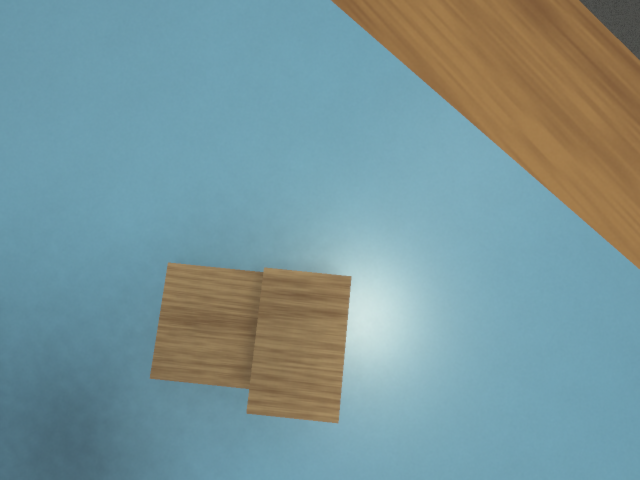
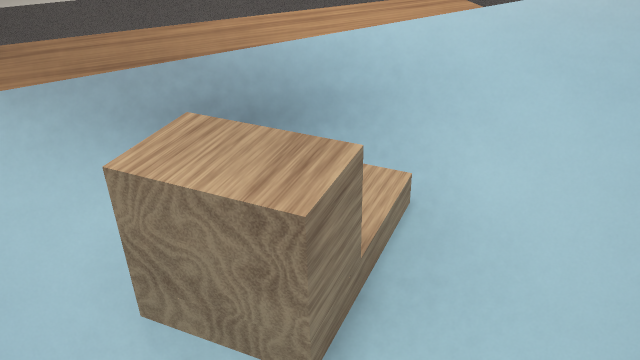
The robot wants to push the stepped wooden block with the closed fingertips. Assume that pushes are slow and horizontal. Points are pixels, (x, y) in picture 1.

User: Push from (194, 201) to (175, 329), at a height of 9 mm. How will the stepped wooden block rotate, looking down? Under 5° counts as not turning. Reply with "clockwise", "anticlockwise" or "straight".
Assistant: anticlockwise
